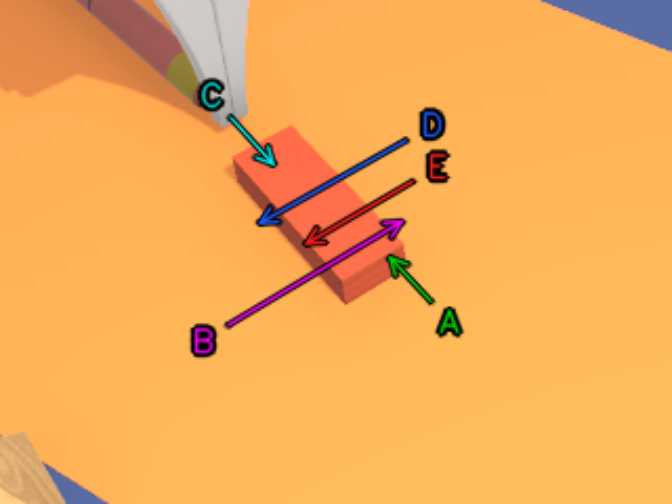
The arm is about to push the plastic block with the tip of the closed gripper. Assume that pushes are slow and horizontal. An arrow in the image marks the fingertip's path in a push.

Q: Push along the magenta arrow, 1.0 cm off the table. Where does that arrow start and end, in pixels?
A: From (227, 325) to (401, 221)

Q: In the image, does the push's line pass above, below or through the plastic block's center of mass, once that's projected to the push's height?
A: Below it

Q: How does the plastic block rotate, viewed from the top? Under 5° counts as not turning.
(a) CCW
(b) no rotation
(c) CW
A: a
